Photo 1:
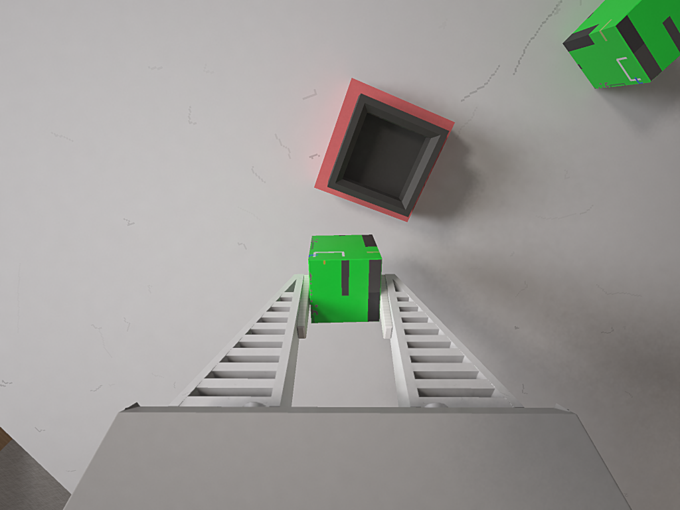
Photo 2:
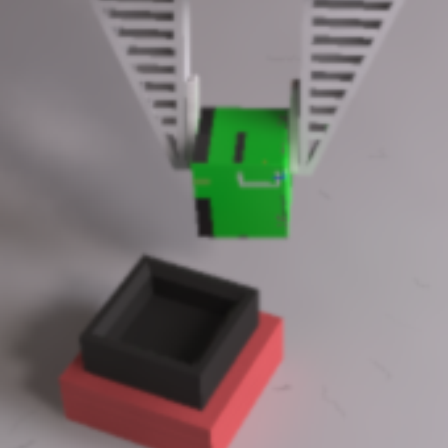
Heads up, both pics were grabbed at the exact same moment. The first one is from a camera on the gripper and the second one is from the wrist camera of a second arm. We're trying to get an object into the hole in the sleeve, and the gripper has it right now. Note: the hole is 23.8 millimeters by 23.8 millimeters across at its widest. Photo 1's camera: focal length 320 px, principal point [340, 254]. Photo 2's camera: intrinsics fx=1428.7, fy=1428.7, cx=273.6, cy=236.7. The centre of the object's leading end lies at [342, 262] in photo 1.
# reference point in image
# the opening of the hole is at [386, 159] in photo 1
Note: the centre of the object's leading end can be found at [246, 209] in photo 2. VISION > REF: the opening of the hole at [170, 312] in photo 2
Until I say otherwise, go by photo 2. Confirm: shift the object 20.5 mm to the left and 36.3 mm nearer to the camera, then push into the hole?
Not yet. Turn the object 21° clockwise, as seen from its tail end. Then make that move, and slide it straight in.
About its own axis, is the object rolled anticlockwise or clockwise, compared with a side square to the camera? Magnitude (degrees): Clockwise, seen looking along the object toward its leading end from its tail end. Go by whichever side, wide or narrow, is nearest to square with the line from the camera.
7° clockwise
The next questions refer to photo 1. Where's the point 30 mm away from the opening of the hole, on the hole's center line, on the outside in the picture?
[402, 173]
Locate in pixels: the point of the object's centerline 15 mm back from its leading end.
[344, 279]
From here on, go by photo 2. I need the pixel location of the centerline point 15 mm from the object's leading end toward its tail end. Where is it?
[243, 164]
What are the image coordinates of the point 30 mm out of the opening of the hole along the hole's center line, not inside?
[162, 217]
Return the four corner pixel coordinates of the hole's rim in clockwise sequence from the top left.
[150, 268], [236, 295], [191, 359], [103, 330]
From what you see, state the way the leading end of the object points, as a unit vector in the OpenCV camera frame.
[0.04, 0.73, 0.68]
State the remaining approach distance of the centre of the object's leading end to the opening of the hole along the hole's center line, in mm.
0.7 mm
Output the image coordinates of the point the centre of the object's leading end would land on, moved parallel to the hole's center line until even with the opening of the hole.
[246, 211]
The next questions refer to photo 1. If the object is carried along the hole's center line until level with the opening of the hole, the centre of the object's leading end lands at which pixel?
[342, 261]
